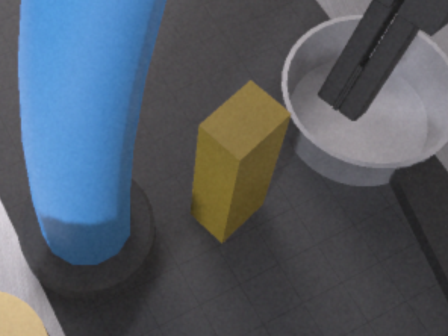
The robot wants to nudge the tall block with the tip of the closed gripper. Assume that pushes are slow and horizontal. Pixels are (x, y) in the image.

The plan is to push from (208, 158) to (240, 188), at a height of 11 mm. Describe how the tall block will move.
It slides, and turns clockwise by about 50° (seen from above).
